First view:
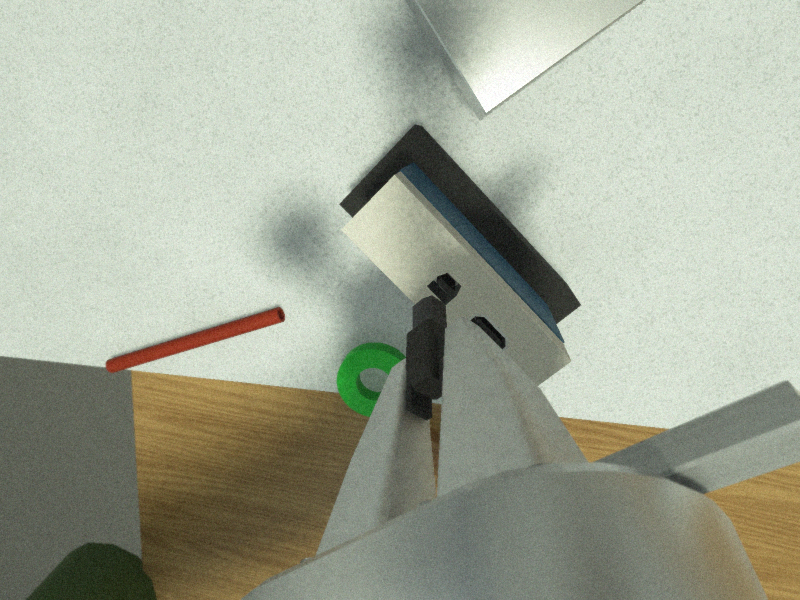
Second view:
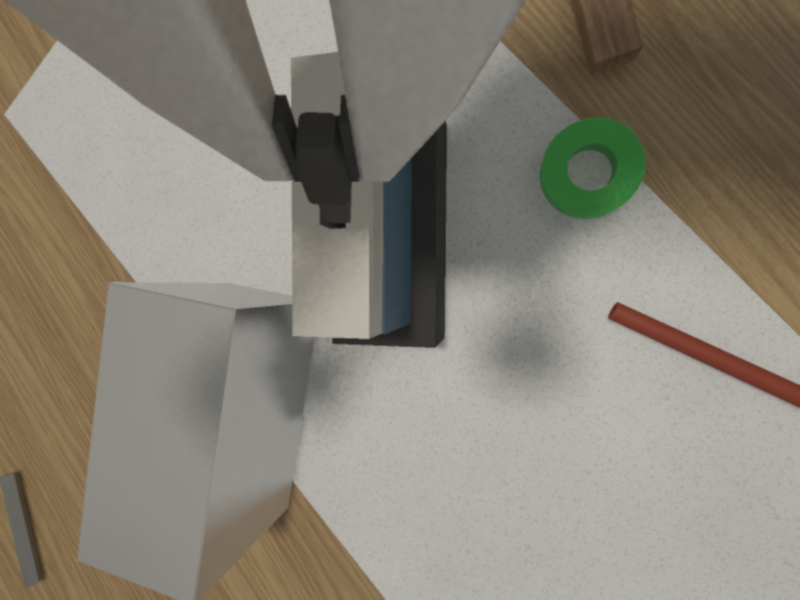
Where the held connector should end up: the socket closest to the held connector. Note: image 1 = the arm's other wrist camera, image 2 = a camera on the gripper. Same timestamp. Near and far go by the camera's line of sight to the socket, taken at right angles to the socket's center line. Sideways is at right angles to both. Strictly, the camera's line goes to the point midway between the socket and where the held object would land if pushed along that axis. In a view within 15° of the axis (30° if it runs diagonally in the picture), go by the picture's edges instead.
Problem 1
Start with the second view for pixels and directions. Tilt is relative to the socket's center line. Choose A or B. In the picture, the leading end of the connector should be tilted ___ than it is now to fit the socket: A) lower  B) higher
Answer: B
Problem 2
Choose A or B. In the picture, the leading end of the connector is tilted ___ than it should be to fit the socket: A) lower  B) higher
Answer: A
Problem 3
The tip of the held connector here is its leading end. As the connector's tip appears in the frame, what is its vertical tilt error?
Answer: Tip tilted down
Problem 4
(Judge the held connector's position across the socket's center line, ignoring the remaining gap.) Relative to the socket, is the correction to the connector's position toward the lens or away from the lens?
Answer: Away from the lens
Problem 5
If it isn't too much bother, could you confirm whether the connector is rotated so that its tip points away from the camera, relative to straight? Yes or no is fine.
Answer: Yes
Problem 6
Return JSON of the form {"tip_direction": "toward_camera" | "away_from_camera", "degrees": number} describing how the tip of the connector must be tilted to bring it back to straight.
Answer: {"tip_direction": "toward_camera", "degrees": 3.7}
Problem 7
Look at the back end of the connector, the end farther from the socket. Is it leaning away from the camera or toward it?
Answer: Toward it
